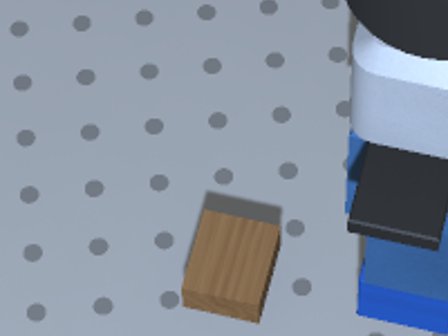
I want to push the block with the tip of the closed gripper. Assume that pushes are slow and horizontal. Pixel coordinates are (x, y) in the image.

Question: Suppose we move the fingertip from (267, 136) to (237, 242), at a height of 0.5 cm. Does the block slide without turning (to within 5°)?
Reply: Yes.
